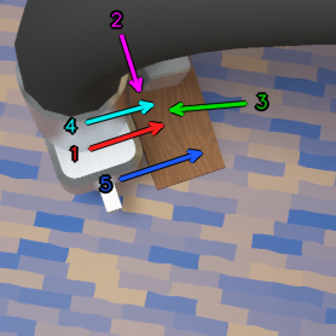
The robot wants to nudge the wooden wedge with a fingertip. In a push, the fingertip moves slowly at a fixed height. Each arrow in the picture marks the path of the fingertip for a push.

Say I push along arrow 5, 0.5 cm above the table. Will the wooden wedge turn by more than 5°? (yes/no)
yes
